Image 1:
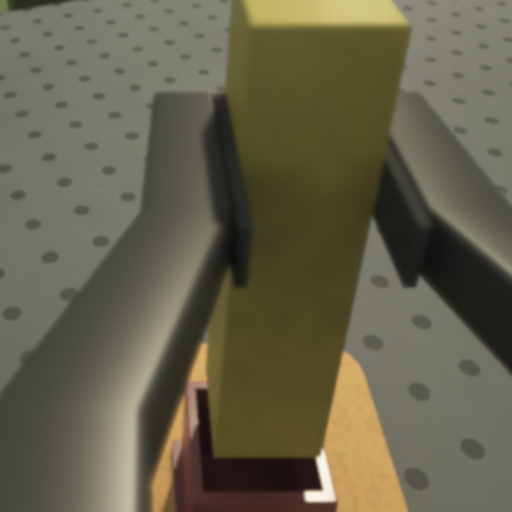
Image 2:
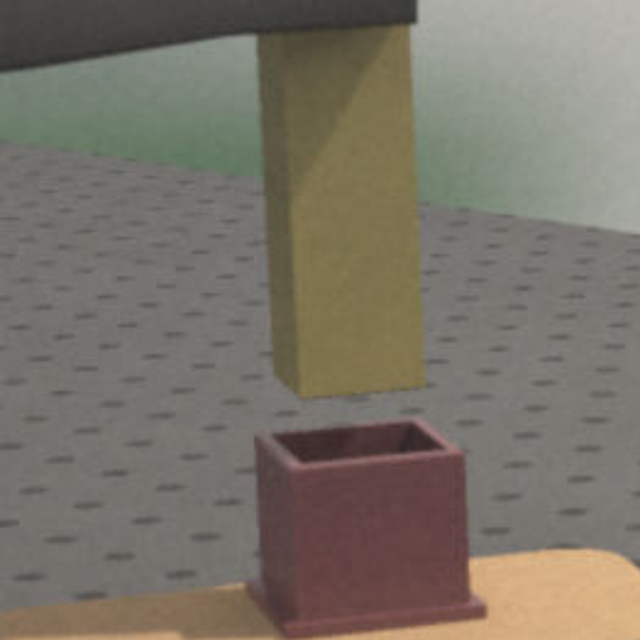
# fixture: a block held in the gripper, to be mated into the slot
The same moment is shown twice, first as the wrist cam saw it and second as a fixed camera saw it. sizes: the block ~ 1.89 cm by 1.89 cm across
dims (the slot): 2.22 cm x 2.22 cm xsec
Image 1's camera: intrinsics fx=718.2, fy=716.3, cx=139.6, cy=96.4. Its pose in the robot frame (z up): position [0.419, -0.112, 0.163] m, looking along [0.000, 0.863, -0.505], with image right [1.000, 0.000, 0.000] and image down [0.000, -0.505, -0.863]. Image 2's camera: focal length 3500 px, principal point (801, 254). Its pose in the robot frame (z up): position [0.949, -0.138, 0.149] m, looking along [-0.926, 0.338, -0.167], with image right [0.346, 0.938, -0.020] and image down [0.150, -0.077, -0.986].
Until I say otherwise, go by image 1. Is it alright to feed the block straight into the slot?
Yes. It's lined up and straight, so guide it straight in.
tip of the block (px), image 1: (259, 411)
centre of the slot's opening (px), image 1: (255, 436)
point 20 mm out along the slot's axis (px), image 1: (264, 368)
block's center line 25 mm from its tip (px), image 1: (272, 318)
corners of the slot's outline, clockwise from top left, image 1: (195, 388), (301, 388), (324, 492), (203, 492)
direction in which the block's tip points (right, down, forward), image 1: [0.00, 0.86, 0.51]
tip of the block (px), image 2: (348, 383)
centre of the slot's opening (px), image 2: (357, 441)
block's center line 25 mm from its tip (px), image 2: (341, 218)
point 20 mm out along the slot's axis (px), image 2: (352, 311)
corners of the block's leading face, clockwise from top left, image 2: (273, 377), (395, 366), (425, 388), (300, 401)
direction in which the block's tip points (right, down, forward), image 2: [0.02, 0.99, 0.17]
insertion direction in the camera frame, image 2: [0.02, 0.99, 0.17]
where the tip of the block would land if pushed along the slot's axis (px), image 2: (351, 442)
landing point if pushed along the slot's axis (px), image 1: (255, 441)
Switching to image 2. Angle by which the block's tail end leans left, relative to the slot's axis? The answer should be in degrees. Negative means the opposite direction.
0
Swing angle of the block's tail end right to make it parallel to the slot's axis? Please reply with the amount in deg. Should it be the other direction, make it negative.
0
